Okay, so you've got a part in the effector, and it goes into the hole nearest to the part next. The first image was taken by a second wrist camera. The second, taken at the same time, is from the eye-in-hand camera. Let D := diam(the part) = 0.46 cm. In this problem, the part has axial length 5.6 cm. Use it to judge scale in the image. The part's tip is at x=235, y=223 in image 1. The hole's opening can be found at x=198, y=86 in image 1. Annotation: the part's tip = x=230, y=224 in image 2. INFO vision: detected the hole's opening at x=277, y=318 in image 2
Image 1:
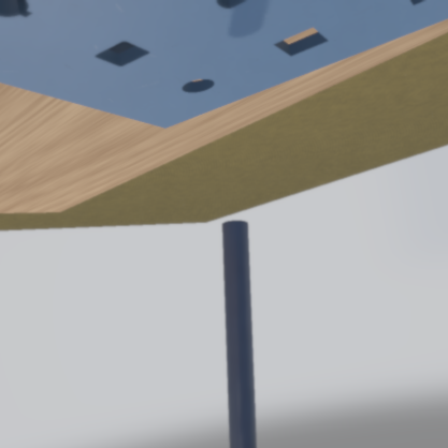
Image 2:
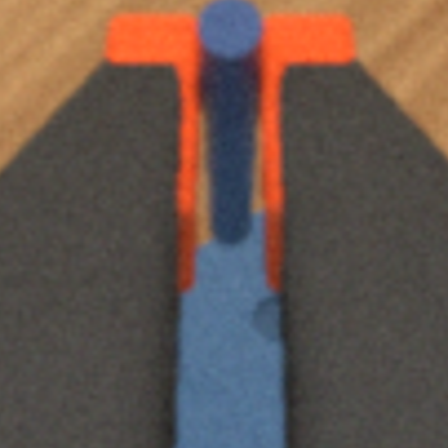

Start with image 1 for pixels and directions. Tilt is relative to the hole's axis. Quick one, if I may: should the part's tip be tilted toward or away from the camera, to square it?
Toward

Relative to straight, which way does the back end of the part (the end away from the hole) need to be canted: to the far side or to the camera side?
Far side

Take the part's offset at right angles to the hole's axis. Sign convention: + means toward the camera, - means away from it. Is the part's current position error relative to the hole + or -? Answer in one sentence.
The error is -.

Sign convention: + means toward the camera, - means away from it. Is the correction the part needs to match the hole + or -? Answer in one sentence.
The correction is +.

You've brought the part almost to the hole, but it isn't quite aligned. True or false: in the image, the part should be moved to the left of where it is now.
True

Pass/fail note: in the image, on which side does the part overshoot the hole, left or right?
Right
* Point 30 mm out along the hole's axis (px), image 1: x=229, y=261
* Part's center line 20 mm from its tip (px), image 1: x=239, y=339
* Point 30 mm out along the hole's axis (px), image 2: x=241, y=216
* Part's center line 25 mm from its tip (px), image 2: x=230, y=153
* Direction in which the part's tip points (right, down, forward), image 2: [0.00, 0.40, 0.92]
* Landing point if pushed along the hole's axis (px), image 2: x=259, y=302
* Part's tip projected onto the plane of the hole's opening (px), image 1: x=210, y=88
